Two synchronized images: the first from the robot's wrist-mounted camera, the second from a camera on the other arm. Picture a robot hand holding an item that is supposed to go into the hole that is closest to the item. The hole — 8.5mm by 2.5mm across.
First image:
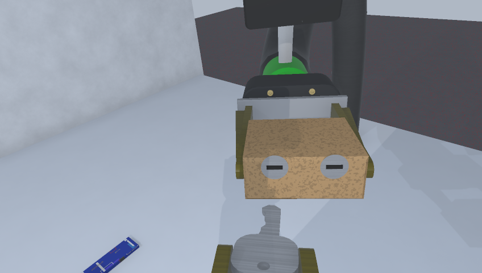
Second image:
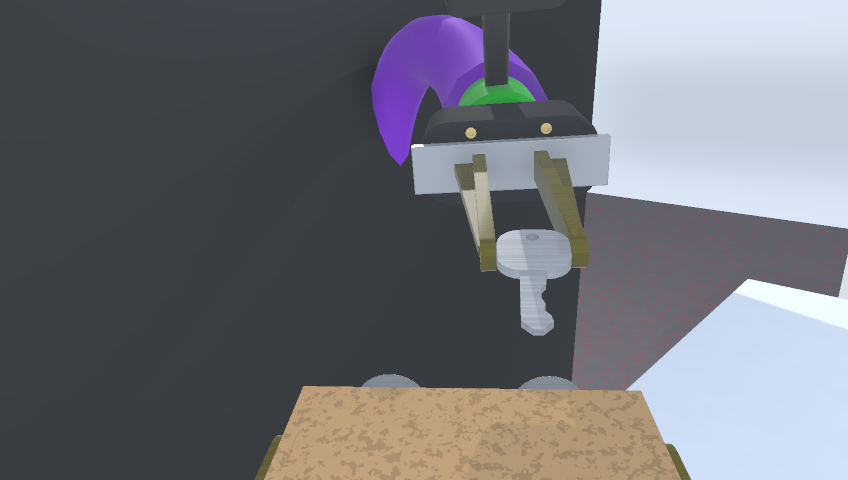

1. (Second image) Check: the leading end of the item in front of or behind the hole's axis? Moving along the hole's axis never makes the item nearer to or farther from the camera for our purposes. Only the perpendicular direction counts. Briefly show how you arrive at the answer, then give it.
The second image: leading end at (538, 332), hole at (547, 406)
The first image: leading end at (271, 207), hole at (274, 167)
Let g be the gap along the axis, d the offset away from the second image's camera, and s the offset to the right in the second image
s ≈ 1.3 mm
In the second image it looks 17.5 mm out along the axis: 0.65 g - 0.76 d + 0.01 s = 17.5
In the first image it looks 17.3 mm out along the axis: 0.5 g + 0.85 d - 0.2 s = 17.3
Solving: g = 30.3 mm, d = 2.9 mm
So: Behind

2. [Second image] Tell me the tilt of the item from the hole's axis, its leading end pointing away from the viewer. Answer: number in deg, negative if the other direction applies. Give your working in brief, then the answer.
Leading end at (538, 332)
30 mm back along its center line: (533, 262)
If it were straight, that would be at (526, 276)
The difference has a component of 12.7 px toward the viewer
At about 3.04 px/mm, that's 12.7 / 3.04 = 4.2 mm
Its tail end leans asin(4.2 / 30) = 8° that way, so its leading end points away from the viewer
So: 8

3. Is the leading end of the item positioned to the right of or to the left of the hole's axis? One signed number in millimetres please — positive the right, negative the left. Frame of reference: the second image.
1.3
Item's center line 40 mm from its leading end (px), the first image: (263, 267)
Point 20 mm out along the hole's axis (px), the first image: (275, 189)
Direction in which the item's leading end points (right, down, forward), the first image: [0.15, -0.26, 0.95]
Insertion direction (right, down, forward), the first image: [0.08, -0.41, 0.91]
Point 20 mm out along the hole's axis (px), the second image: (535, 346)
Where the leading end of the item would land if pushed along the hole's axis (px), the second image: (557, 417)
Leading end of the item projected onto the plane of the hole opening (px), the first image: (271, 172)
